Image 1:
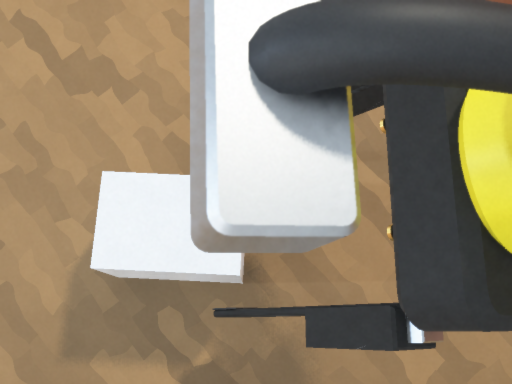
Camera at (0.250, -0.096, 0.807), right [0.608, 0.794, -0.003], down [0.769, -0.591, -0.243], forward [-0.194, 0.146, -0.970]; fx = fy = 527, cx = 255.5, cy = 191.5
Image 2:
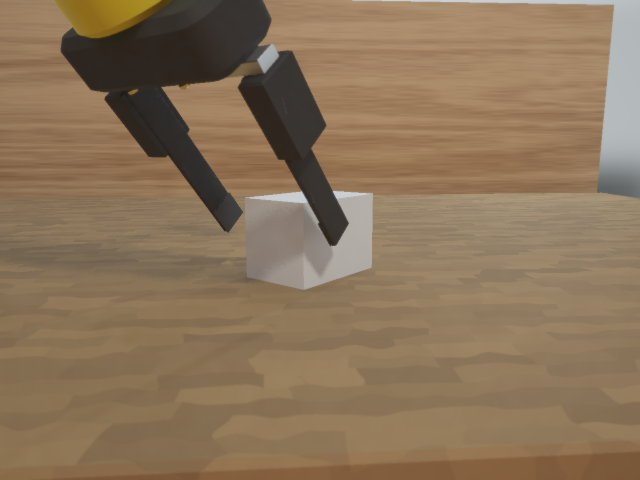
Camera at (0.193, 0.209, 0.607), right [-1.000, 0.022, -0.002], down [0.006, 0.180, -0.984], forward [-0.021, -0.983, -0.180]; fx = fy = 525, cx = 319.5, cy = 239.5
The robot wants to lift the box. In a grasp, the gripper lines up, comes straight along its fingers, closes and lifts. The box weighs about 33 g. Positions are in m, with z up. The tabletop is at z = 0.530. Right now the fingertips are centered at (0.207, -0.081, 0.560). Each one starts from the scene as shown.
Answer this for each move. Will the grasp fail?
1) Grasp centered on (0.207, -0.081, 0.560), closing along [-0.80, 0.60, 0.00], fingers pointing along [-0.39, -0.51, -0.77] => No
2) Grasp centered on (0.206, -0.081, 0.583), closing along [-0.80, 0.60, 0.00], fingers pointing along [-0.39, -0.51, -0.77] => Yes
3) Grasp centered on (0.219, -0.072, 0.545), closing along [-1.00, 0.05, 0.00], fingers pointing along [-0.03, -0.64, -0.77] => Yes
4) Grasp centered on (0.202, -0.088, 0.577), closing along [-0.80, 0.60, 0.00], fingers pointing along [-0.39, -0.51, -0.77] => No
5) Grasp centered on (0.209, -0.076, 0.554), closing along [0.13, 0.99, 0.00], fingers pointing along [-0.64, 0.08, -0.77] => Yes
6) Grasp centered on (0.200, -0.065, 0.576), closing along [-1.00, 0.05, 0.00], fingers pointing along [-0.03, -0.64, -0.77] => Yes
